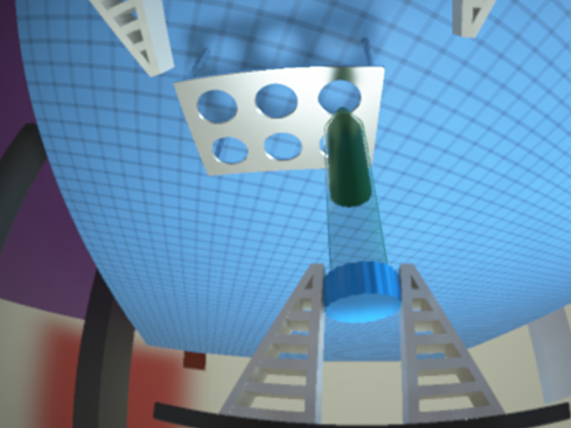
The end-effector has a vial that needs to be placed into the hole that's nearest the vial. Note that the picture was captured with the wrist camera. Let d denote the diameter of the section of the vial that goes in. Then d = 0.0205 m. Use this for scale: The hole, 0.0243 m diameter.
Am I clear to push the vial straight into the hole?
No. Swing the vial's tail end 2° further from the camera, pivoting on its tip. Then slide it straight in.
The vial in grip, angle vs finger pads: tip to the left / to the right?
left
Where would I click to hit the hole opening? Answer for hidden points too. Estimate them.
(339, 99)
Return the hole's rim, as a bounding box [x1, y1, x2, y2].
[318, 81, 360, 115]
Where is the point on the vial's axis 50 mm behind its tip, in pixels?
(348, 174)
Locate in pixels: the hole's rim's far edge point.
(340, 115)
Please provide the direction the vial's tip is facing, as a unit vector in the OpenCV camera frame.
[-0.10, -0.84, 0.53]
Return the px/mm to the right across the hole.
1.8
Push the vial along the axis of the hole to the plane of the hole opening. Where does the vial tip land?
(341, 98)
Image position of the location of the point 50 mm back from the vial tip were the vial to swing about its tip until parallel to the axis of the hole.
(347, 177)
